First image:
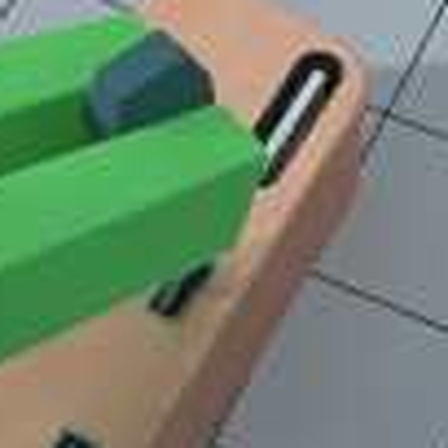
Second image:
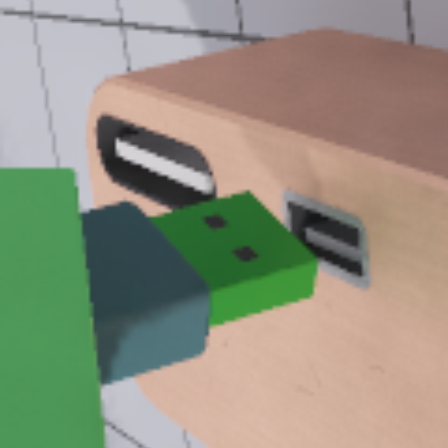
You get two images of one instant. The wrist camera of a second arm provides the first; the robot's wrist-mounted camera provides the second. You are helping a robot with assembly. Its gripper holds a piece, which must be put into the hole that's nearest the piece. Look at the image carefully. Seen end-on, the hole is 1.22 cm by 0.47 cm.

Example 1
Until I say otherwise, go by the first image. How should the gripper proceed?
Twist the piece 22° counterclockwise, as seen from its tail end. Move the piece 1.3 mm left and 1.7 mm closer to the camera. Then slide it straight in.
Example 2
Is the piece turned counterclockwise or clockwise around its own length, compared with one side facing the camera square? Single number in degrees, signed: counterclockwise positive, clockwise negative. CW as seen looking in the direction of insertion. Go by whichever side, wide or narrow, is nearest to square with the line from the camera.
28
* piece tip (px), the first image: [185, 262]
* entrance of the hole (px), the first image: [180, 284]
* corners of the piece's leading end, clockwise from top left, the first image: [145, 274], [206, 230], [224, 250], [164, 294]
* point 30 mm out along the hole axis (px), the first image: [158, 169]
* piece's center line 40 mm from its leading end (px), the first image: [148, 102]
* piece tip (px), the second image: [281, 242]
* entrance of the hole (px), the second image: [324, 238]
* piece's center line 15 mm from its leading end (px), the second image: [138, 283]
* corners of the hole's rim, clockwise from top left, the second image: [287, 200], [359, 228], [364, 278], [292, 246]
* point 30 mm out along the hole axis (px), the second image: [24, 320]
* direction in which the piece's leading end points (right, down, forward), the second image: [0.92, -0.24, 0.29]
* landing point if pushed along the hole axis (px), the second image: [312, 233]
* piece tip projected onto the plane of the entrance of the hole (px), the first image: [187, 273]
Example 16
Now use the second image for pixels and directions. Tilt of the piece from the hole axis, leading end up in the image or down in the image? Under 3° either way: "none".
none
